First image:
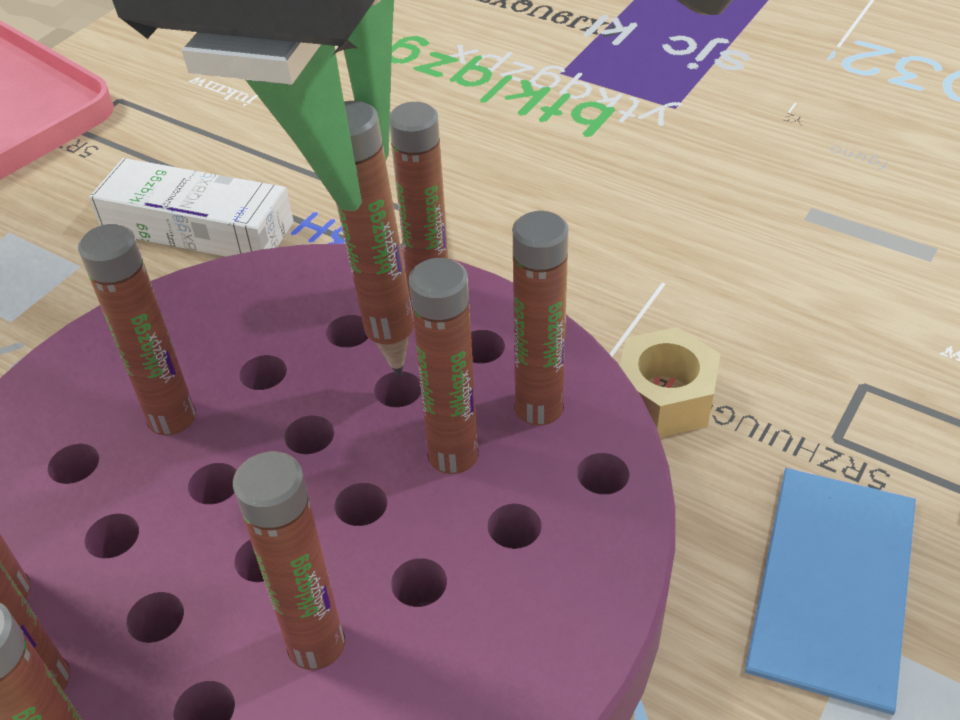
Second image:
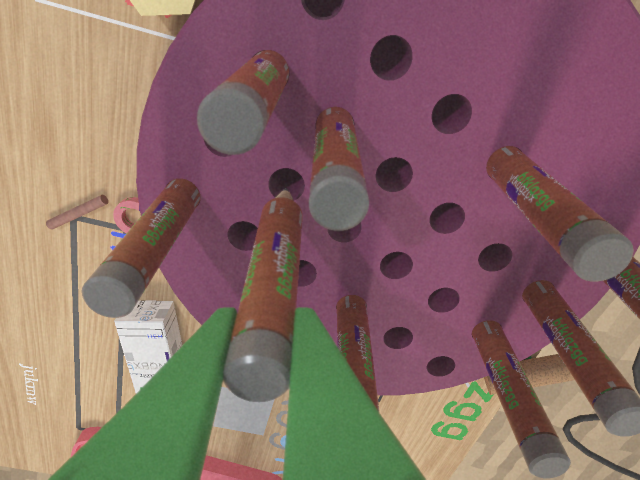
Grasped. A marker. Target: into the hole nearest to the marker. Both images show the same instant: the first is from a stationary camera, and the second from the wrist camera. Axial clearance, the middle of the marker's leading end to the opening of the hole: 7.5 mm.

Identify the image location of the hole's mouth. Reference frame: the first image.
(398, 389)
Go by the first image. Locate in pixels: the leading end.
(399, 375)
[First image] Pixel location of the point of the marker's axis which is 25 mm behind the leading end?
(387, 318)
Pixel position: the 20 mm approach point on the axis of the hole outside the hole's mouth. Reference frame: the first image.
(392, 345)
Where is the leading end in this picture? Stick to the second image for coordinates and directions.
(286, 189)
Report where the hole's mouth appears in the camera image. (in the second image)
(286, 185)
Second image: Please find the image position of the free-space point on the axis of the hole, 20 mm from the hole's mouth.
(282, 205)
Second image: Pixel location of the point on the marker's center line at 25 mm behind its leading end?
(281, 220)
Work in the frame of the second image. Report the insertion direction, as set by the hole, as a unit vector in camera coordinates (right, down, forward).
[0.02, -0.50, 0.87]
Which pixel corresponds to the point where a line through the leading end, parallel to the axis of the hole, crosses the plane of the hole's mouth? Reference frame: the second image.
(287, 182)
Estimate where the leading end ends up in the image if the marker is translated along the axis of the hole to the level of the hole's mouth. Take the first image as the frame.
(401, 391)
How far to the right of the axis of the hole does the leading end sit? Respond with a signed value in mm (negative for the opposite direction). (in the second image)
0.2
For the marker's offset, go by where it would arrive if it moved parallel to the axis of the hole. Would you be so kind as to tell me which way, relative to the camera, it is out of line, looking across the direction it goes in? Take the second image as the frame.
Toward the camera
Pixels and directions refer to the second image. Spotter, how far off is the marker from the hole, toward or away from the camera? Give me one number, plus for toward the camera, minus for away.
+1.3 mm
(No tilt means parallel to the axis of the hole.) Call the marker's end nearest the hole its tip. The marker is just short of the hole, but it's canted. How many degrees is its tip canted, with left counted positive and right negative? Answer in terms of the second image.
+2°
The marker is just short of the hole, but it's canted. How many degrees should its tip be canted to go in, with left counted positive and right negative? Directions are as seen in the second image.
-2°
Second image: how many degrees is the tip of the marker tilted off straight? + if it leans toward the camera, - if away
+2°
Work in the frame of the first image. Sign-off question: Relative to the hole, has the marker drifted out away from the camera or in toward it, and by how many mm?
In toward the camera, 1.0 mm
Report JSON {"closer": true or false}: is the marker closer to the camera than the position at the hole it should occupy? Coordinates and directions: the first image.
{"closer": true}
